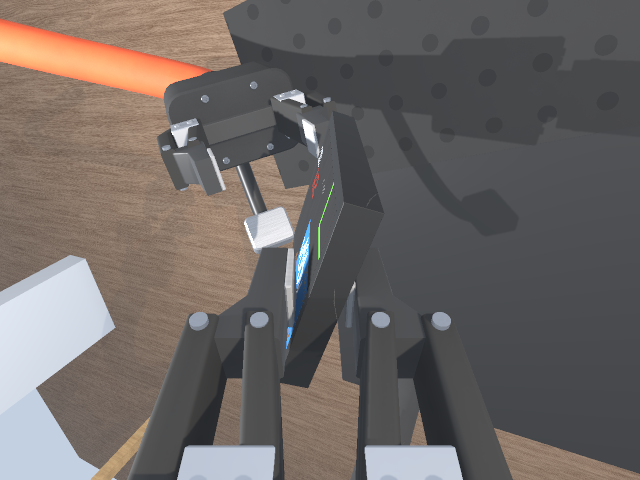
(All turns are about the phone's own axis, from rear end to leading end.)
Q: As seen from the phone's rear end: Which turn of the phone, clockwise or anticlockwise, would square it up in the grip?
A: anticlockwise
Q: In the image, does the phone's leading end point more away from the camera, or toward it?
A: away
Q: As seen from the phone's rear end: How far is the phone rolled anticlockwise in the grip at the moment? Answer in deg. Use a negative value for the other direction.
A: -17
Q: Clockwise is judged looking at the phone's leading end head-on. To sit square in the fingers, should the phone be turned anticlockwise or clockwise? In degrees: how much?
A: clockwise, 17°
